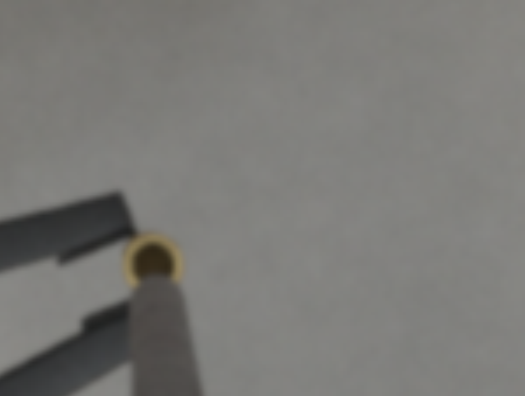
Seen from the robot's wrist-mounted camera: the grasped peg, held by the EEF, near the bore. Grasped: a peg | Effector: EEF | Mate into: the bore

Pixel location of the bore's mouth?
[153, 264]

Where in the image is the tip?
[157, 302]

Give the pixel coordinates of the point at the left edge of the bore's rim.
[130, 264]

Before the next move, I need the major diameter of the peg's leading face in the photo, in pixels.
56 px

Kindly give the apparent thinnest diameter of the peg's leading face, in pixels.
55 px

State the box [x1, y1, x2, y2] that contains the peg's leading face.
[129, 274, 184, 330]

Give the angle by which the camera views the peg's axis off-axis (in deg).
16°

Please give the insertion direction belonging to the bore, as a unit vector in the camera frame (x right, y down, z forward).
[0.00, 0.20, 0.98]

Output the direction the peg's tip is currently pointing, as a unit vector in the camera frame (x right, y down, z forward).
[0.00, -0.01, 1.00]

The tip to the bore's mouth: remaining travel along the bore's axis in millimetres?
Unclear from nearly end-on: about 30 to 56 mm. A side view would settle it.

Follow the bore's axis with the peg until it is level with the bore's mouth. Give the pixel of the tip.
[149, 286]

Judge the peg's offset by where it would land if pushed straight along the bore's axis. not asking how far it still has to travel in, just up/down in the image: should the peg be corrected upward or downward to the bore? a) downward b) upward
b

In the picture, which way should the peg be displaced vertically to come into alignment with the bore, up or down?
Up

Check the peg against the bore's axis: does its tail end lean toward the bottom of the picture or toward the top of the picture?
Down

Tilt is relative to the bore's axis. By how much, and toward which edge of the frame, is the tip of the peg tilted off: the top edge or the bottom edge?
12° toward the top edge

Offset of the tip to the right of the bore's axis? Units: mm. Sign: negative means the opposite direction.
-0.8
